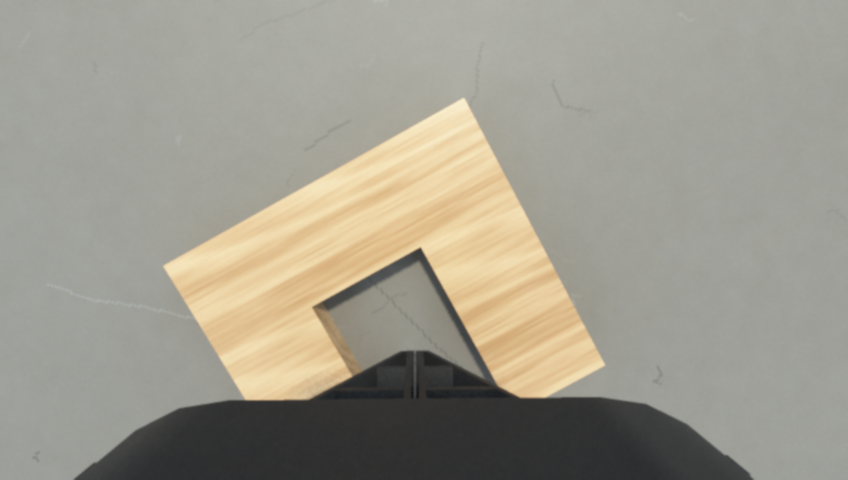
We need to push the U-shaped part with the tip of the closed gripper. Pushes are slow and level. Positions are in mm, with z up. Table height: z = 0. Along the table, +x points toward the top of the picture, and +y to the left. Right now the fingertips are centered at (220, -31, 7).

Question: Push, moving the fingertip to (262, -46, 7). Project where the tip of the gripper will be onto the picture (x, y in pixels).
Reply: (469, 224)

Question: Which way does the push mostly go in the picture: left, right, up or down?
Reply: up

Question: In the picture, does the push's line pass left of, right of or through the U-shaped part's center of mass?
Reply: Right of it

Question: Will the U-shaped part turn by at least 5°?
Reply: Yes
